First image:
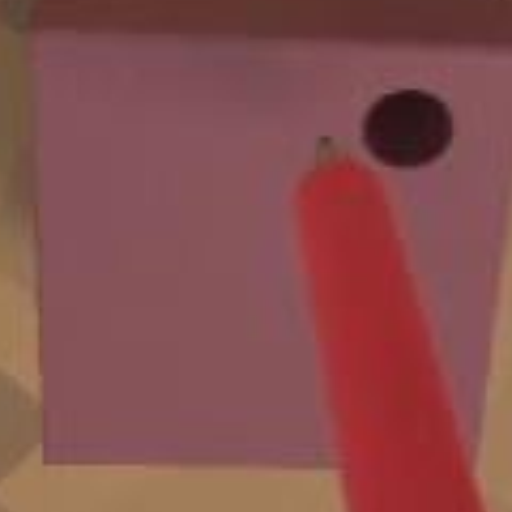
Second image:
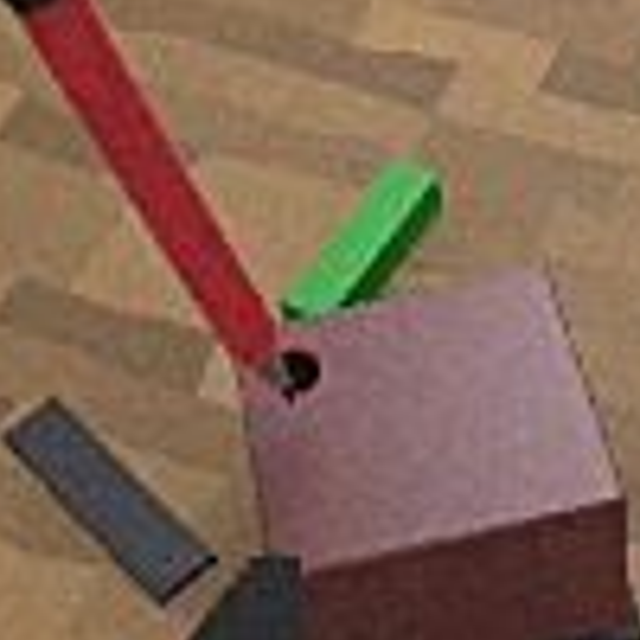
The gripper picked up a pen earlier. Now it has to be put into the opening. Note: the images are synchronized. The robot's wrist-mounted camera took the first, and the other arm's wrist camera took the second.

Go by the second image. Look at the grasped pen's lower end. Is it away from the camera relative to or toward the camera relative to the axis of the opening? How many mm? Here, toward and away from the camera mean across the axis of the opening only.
10 mm toward
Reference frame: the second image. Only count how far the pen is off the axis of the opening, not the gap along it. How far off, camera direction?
10 mm too close to the camera.
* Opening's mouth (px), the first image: (407, 129)
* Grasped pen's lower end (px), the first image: (323, 139)
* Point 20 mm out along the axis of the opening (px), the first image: (419, 223)
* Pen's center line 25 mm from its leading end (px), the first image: (343, 220)
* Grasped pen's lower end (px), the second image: (292, 401)
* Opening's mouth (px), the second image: (293, 372)
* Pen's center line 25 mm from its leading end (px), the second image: (243, 323)
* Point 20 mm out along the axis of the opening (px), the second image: (277, 308)
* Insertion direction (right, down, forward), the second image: [0.02, 0.67, 0.75]
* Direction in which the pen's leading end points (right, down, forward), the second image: [0.23, 0.64, 0.73]
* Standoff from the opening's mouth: 5 mm
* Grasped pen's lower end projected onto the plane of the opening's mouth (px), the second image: (295, 415)
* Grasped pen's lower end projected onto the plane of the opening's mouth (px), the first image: (322, 118)
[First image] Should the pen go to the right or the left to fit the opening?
It should go to the right.
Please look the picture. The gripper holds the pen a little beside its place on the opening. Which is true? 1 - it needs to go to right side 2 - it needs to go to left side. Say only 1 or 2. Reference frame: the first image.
1
